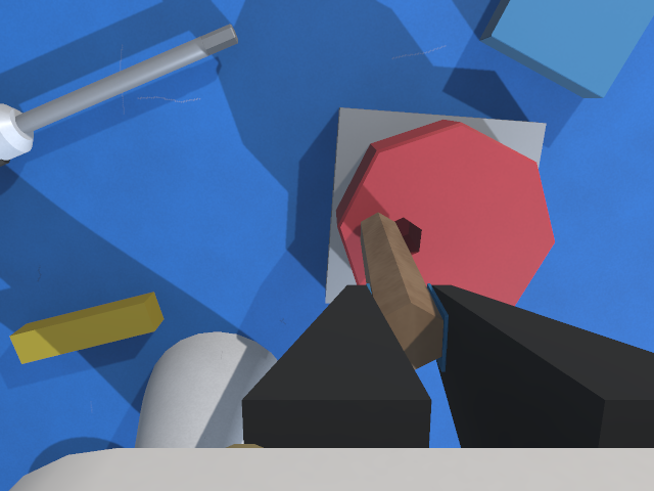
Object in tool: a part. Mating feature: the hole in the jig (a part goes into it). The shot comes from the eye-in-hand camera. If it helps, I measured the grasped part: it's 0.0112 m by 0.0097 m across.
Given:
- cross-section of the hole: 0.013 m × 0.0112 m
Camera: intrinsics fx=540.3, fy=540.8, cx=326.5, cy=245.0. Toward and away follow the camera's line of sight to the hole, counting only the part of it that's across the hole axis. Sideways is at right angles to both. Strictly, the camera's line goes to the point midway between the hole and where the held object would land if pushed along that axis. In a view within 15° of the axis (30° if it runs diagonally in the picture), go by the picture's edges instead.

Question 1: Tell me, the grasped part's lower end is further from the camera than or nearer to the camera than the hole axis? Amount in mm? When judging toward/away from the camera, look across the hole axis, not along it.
Nearer, 5 mm
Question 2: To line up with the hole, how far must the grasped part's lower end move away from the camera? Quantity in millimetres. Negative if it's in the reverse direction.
5
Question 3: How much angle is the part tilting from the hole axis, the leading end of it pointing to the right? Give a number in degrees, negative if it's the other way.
0.9
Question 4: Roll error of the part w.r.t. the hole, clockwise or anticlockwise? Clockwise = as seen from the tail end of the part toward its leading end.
Anticlockwise
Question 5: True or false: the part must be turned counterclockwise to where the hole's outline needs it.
False
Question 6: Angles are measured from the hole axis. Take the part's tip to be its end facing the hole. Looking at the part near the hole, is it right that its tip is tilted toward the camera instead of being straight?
No
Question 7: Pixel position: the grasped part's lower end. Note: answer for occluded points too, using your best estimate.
(377, 231)
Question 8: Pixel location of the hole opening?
(400, 239)
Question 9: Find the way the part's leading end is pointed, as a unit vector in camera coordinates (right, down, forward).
[0.03, -0.24, 0.97]
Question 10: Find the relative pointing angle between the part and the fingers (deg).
2.1°
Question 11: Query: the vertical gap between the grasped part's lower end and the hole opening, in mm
1 mm
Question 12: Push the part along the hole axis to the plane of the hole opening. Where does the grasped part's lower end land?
(377, 230)
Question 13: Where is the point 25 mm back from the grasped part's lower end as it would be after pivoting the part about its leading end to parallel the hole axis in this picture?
(387, 256)
